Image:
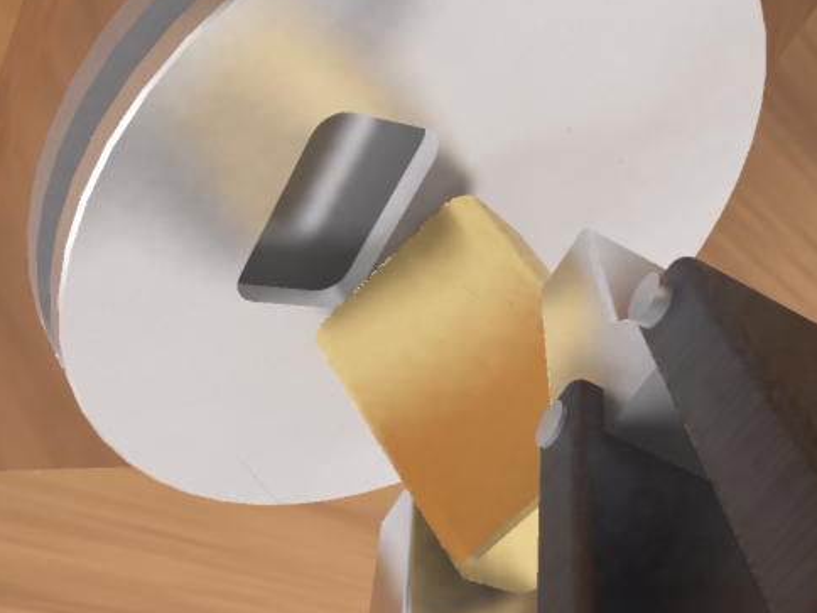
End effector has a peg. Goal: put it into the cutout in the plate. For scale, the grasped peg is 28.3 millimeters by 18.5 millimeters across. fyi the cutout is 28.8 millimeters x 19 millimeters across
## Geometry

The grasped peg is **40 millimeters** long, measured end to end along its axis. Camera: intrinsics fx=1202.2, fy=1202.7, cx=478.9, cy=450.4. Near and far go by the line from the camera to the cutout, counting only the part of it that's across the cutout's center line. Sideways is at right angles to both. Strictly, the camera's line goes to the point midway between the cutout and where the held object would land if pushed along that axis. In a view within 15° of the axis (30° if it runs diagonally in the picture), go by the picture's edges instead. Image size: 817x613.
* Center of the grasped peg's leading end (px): [419, 288]
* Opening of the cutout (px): [337, 217]
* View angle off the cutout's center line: 48°
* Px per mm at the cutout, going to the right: 8.0
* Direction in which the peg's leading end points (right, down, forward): [-0.49, -0.72, 0.49]
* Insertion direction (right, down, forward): [-0.49, -0.72, 0.49]
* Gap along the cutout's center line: 5.9 mm
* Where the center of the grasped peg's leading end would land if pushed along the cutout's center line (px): [398, 259]
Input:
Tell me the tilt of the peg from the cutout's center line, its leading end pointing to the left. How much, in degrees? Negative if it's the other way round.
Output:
0
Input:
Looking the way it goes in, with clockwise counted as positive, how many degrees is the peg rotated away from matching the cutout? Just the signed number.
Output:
+22
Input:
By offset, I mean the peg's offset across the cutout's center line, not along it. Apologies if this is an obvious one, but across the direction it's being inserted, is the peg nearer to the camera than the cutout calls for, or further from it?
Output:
further
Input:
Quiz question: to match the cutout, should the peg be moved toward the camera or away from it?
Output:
Toward it
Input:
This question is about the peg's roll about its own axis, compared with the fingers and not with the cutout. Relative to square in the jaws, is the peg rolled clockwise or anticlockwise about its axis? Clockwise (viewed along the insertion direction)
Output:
Clockwise
